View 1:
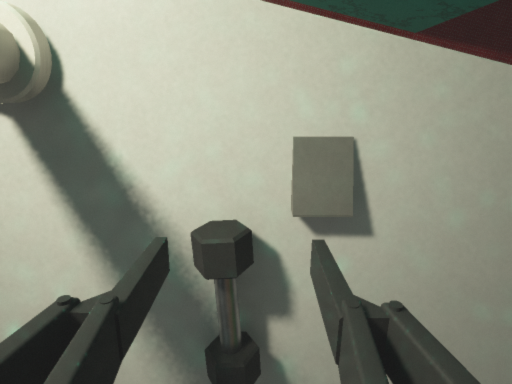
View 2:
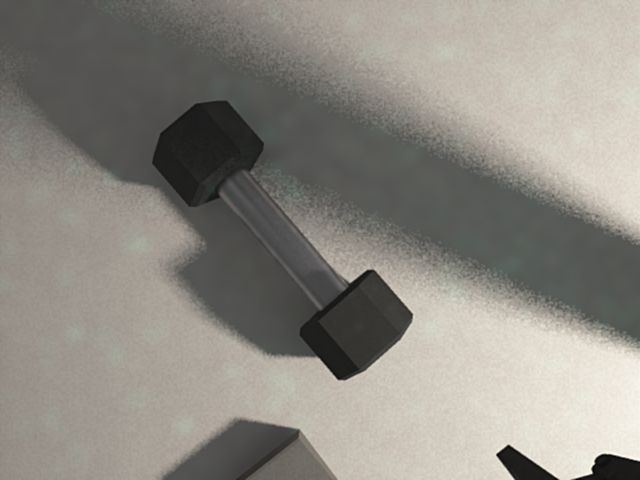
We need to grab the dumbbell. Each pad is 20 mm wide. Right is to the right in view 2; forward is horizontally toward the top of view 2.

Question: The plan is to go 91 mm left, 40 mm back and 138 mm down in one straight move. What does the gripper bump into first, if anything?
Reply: Nothing
